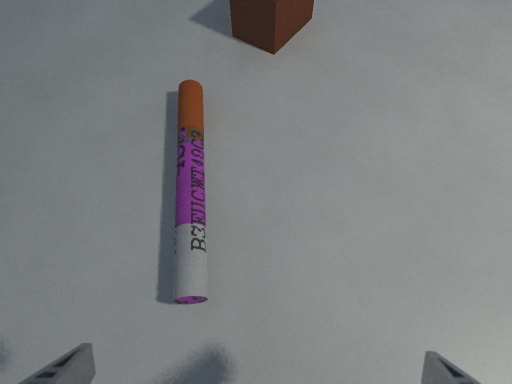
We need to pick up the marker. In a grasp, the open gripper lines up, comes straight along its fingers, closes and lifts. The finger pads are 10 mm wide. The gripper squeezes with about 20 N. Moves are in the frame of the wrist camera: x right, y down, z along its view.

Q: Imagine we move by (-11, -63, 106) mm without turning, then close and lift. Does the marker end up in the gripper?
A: Yes.

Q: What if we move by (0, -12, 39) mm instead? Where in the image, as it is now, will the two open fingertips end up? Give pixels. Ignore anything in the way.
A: (143, 276) and (371, 280)

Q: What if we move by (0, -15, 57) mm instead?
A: (157, 259) and (356, 263)

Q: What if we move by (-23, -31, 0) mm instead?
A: (5, 240) and (332, 245)
